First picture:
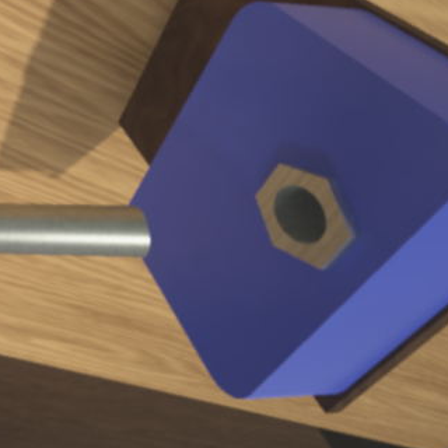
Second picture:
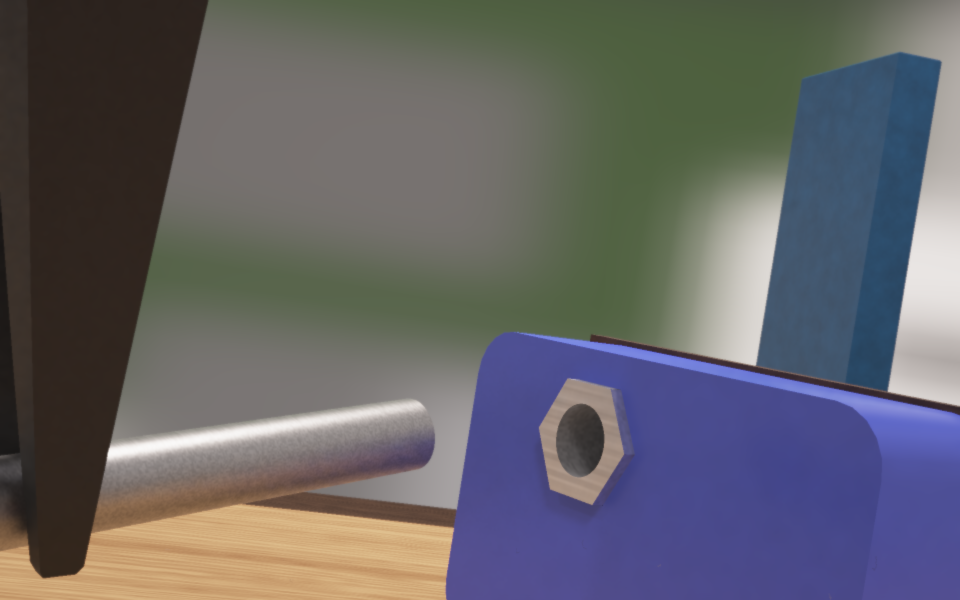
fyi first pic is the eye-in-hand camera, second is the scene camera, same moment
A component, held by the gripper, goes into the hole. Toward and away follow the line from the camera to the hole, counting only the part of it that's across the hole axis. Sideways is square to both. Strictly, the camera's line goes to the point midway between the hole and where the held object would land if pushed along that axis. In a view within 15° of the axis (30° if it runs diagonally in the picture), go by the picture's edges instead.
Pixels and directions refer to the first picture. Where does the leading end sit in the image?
(138, 231)

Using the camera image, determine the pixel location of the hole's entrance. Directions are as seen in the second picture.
(579, 440)

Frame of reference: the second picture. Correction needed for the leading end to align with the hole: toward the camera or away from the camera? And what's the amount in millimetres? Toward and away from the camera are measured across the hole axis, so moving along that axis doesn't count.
away, 5.8 mm

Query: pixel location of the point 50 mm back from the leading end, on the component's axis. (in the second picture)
(115, 483)

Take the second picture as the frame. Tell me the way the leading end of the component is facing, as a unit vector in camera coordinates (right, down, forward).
[0.71, -0.05, 0.70]

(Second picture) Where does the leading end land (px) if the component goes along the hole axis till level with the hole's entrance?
(601, 445)

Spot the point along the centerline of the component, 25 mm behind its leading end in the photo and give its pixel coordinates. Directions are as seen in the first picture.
(29, 228)

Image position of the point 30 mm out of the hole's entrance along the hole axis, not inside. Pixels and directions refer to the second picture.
(441, 431)

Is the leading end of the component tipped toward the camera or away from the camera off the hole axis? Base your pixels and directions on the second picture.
away

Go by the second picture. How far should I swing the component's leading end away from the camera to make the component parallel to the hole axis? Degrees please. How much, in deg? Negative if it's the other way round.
-8

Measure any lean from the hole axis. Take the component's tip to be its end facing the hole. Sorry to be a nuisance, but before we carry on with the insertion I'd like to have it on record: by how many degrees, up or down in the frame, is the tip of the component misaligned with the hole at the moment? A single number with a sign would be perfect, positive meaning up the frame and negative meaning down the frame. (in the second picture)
+10°

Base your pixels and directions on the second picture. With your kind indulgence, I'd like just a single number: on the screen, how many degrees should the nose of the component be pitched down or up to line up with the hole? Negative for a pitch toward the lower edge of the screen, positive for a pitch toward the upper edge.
-10°

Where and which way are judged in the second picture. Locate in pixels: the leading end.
(410, 434)

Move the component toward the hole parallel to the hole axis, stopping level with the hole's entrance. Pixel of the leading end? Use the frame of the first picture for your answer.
(286, 230)

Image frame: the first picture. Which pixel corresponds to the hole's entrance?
(298, 214)

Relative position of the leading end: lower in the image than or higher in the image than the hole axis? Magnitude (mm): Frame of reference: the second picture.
lower, 0.7 mm

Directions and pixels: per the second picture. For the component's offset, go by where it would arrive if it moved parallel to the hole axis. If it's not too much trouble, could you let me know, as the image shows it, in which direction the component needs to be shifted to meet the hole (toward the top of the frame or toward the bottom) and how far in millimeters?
Toward the top of the frame, 0.7 mm

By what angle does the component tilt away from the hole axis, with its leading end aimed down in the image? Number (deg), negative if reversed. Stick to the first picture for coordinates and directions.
1

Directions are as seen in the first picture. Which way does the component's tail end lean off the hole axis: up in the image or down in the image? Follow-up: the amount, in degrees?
up, 1°
